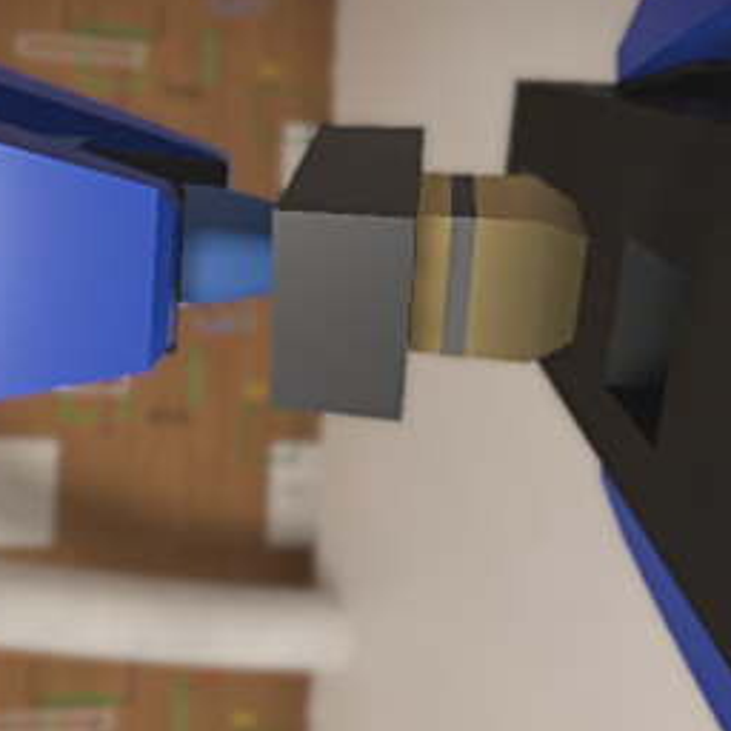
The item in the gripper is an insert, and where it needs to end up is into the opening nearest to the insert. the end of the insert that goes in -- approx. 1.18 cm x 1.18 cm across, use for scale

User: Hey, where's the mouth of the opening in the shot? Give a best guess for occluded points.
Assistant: [640, 335]

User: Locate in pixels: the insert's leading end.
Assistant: [573, 269]

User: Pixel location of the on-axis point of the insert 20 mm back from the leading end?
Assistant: [322, 251]

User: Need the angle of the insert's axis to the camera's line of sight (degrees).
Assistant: 82°

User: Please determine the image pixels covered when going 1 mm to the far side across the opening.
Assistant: 4.4

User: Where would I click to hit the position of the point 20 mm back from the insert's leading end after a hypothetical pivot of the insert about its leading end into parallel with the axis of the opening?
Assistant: [320, 249]

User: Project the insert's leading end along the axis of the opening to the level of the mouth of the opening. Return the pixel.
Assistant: [642, 274]

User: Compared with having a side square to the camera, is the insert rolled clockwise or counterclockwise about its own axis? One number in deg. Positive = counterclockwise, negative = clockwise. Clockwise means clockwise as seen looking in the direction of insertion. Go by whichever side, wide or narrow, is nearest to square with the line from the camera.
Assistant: -22

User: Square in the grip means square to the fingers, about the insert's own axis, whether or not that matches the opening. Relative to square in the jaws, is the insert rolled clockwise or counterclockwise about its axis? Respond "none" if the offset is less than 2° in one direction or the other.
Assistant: clockwise

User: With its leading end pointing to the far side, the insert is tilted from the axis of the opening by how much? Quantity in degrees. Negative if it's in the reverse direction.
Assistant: -7

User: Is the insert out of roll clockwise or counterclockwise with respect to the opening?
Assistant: clockwise

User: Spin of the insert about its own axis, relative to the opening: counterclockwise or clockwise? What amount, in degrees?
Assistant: clockwise, 9°
